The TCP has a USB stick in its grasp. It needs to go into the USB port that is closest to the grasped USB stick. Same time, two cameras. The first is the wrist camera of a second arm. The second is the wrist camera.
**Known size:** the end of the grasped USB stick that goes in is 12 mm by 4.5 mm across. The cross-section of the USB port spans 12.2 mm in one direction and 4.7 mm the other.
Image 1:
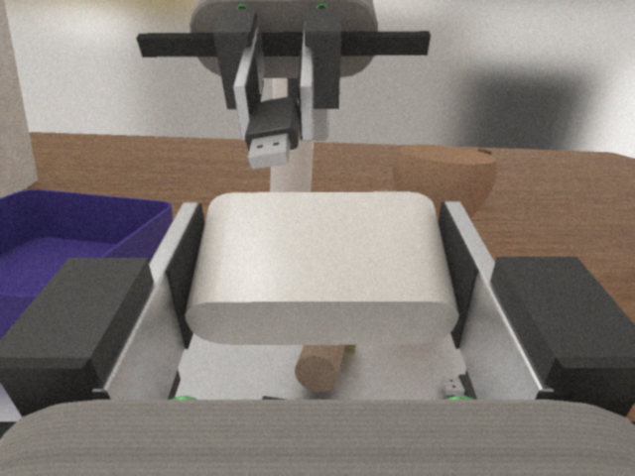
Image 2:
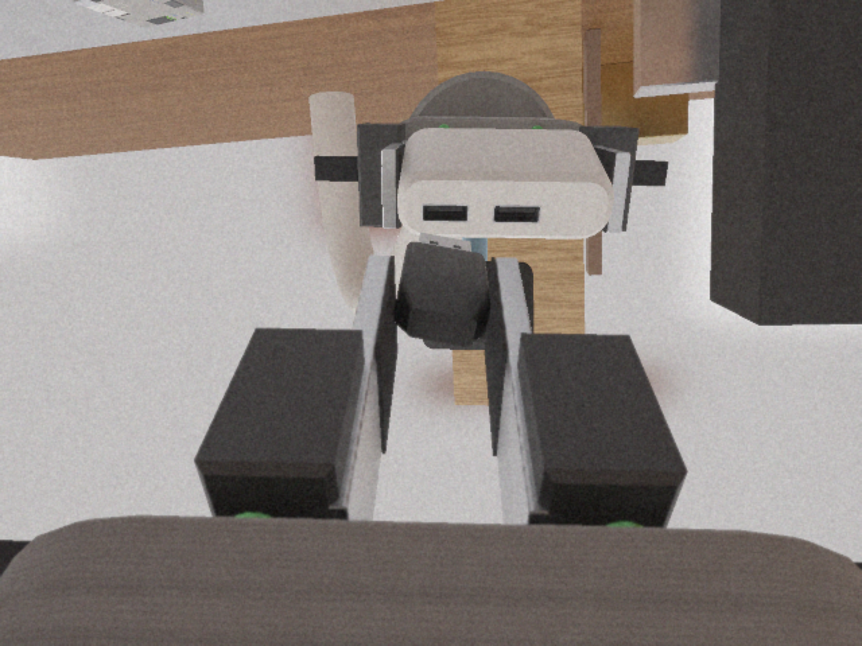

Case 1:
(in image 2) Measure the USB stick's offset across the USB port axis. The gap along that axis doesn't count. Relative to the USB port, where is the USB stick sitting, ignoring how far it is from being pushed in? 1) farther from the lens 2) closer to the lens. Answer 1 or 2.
2
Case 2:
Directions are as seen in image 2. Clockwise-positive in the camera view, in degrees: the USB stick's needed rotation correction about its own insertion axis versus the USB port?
-9.8°
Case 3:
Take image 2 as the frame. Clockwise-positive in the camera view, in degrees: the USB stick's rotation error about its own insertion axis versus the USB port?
9.8°
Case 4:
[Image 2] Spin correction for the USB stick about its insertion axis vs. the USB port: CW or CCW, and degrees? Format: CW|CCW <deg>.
CCW 9.8
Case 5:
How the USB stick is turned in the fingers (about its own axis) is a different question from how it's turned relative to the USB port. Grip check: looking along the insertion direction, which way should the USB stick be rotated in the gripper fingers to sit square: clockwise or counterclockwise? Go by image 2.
Counterclockwise
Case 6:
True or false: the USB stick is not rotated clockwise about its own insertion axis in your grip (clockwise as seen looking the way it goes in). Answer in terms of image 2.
False
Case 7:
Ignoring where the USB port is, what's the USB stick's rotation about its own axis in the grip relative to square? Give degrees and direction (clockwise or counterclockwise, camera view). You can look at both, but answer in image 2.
9.8° clockwise
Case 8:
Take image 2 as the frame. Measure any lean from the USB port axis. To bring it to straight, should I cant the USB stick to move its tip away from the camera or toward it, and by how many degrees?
Tip toward the camera, 11.0°
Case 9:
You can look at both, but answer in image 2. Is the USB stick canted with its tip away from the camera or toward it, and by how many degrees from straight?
Tip away from the camera, 11.0°
